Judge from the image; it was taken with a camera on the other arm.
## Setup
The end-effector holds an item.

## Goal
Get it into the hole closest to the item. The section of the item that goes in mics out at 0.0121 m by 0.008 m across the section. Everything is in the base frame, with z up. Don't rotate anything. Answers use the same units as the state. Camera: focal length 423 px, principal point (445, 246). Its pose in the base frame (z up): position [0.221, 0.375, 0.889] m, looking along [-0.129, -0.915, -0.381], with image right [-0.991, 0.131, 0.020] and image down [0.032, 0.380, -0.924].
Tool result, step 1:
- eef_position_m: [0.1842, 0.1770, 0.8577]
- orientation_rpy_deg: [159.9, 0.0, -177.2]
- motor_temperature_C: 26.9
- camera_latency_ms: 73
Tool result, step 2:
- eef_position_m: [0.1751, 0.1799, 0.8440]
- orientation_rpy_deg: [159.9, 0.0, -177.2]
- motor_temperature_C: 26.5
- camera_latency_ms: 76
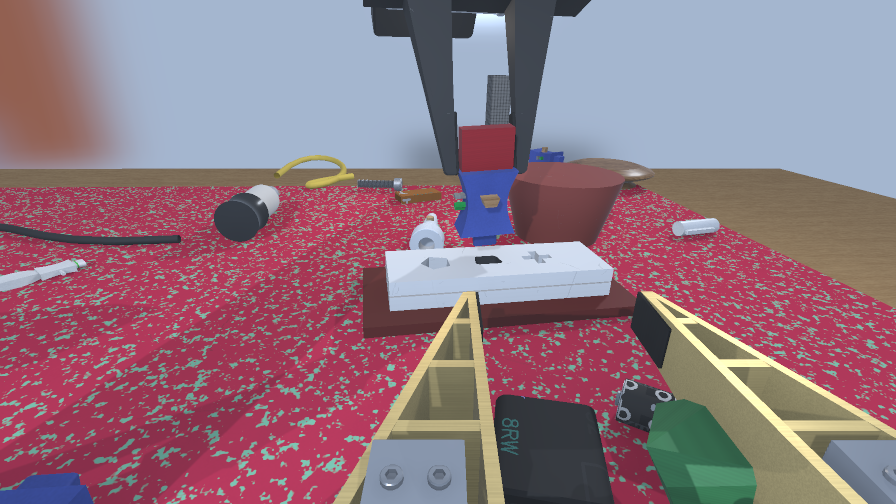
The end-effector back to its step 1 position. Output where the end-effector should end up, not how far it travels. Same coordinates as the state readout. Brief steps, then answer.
Now at [0.1751, 0.1799, 0.8440]
Move by [0.0091, -0.0029, 0.0137]
x: 0.1751 + 0.0091 = 0.1842
y: 0.1799 - 0.0029 = 0.1770
z: 0.8440 + 0.0137 = 0.8577
Answer: [0.1842, 0.1770, 0.8577]
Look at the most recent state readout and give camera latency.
76 ms
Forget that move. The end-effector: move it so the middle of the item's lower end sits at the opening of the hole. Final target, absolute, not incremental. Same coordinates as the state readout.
[0.1745, 0.1883, 0.8377]
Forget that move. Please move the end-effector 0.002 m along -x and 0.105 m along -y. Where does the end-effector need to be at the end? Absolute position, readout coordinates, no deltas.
[0.1731, 0.0749, 0.8440]
